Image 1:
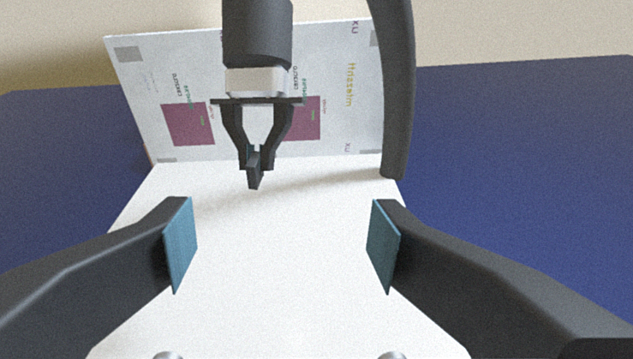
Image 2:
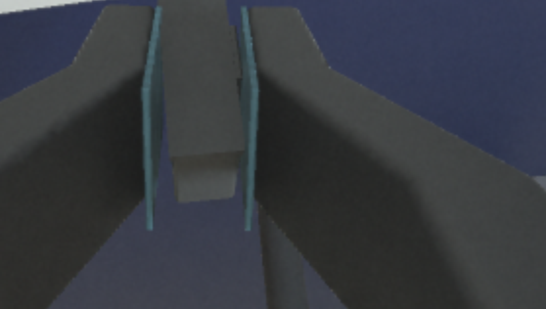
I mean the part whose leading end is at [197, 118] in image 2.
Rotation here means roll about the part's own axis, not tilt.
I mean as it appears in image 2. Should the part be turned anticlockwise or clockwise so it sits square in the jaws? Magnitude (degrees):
5.9 degrees clockwise
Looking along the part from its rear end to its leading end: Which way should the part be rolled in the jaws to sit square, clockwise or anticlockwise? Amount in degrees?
5.9 degrees clockwise
